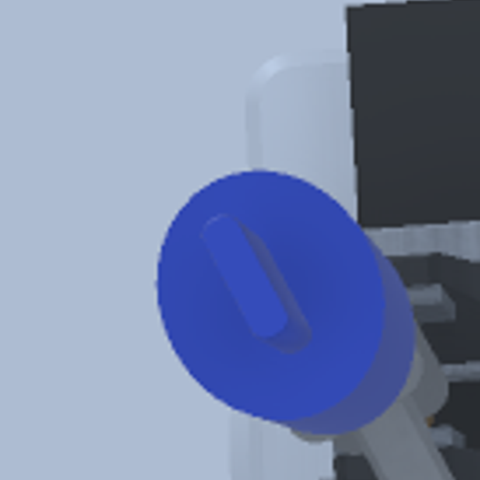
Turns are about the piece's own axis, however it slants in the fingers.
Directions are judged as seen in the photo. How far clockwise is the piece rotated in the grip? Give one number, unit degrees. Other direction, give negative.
-25
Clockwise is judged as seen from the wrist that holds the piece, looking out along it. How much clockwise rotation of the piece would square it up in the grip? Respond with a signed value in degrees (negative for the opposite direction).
-25
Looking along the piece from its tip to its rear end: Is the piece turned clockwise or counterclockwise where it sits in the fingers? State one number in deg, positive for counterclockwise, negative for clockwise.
25
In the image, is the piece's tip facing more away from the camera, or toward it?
toward
